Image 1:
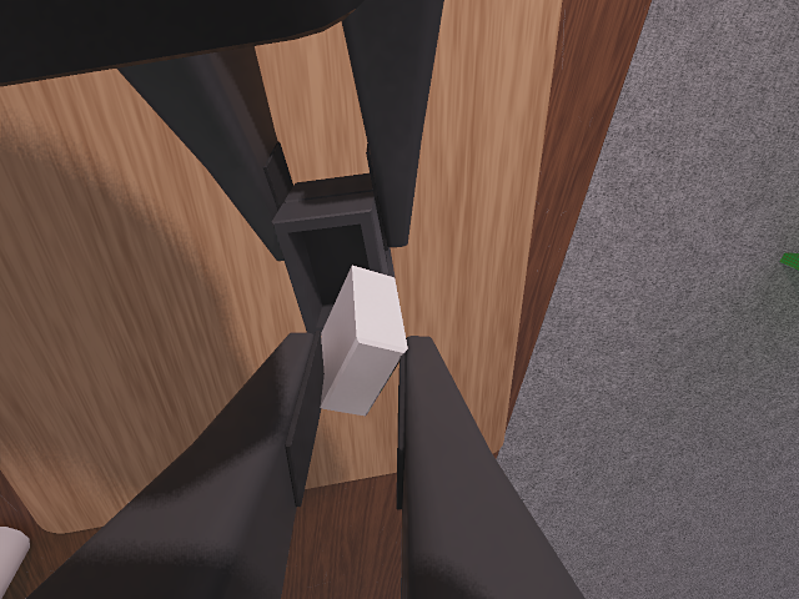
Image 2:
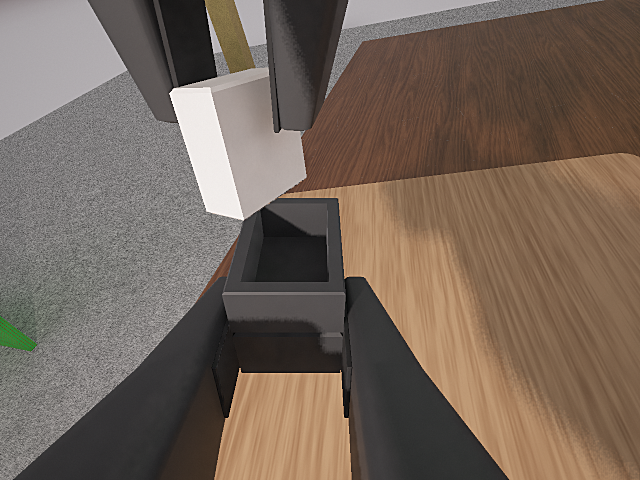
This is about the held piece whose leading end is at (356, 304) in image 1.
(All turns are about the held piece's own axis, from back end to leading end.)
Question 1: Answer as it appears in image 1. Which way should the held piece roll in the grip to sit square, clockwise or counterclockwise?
counterclockwise
